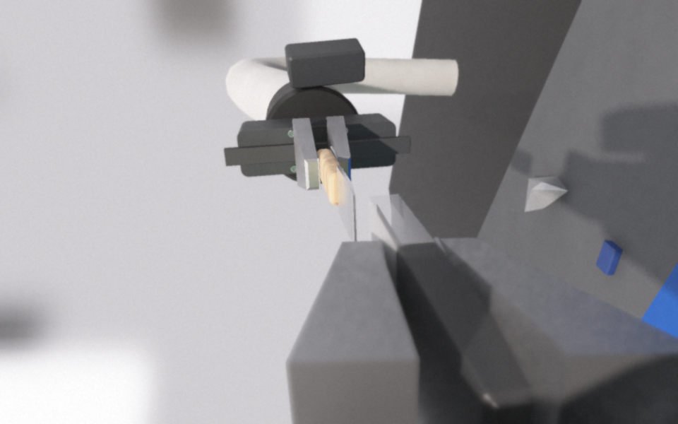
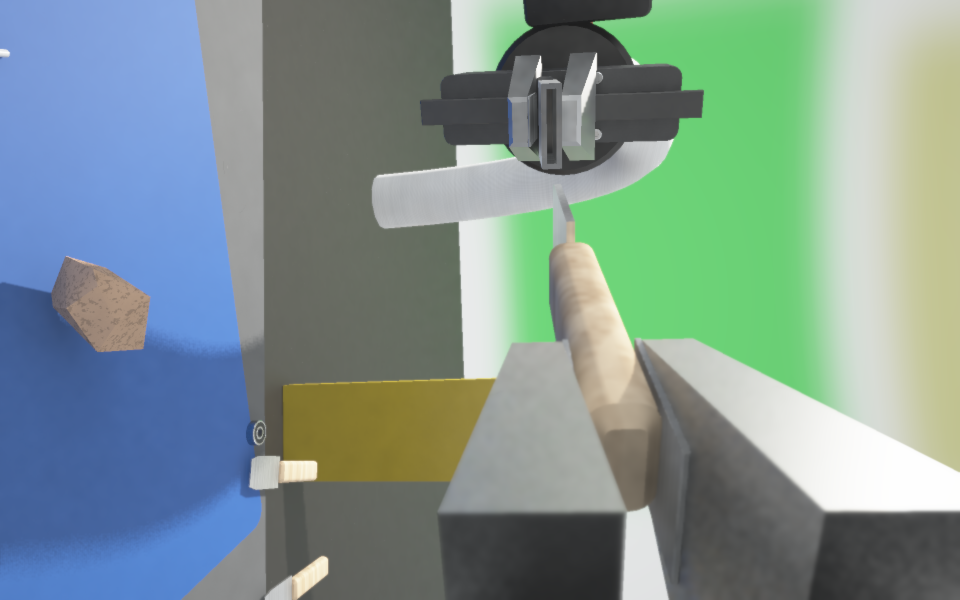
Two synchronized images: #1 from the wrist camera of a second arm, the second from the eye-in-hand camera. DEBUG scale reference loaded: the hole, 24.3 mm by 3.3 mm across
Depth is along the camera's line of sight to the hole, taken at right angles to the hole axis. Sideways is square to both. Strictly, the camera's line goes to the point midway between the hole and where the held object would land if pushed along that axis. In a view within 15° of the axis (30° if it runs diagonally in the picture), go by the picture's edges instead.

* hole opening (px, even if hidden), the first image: [384, 252]
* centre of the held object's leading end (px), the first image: [355, 219]
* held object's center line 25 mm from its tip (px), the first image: [344, 198]
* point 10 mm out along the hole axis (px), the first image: [375, 234]
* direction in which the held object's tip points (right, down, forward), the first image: [0.15, 0.33, -0.93]
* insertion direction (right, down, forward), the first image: [0.14, 0.37, -0.92]
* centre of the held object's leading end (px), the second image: [554, 220]
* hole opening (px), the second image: [551, 127]
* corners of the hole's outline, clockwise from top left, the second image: [546, 89], [556, 88], [556, 163], [547, 164]
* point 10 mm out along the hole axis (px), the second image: [553, 130]
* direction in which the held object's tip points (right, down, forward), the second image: [0.02, -0.41, 0.91]
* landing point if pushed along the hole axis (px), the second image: [543, 176]
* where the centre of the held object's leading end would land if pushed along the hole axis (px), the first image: [395, 311]

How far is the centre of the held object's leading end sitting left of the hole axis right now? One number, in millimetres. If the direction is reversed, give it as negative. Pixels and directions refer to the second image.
2

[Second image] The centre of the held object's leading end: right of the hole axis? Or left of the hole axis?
left

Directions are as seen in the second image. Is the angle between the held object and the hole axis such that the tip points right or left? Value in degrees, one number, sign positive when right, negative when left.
-1

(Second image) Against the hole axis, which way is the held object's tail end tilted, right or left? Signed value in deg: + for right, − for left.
1

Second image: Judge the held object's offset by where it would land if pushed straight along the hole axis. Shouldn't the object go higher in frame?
Yes

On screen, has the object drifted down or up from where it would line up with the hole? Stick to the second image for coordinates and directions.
Down

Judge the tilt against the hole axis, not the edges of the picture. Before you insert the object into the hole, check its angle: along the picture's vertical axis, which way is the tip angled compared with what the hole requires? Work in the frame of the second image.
Up

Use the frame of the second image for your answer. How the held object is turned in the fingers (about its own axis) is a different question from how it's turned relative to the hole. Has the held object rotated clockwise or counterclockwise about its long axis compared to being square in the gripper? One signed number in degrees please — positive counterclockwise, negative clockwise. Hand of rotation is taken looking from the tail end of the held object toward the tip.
0
